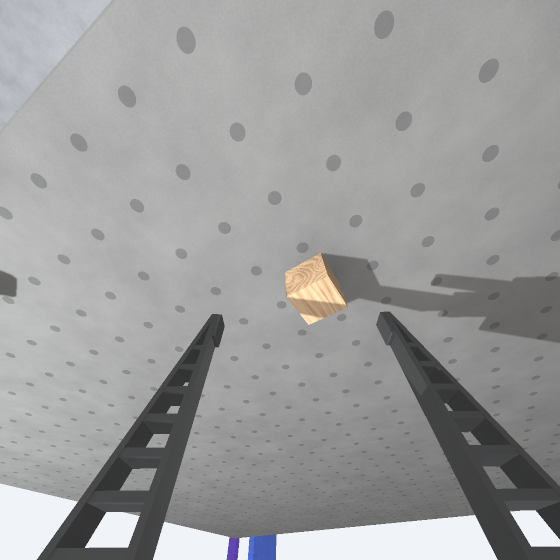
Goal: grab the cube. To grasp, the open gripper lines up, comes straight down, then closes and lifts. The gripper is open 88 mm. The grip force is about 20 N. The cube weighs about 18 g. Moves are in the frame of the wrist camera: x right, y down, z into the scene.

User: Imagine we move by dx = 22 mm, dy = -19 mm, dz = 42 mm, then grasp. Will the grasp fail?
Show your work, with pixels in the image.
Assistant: Open fingertips: (267, 285) and (382, 283)
Their height above the table: 9 mm
Way in: clear.
The fingers overlap it by 22 mm from their tips.
Width at the pads: 38 mm
Once gripped, the pads press on it about 15° from head-on.
Weight: about 18 g
Center of mass: (314, 288), 1 mm horizontally from the middle of where it's gripped
The pads can hold that.
Answer: No.
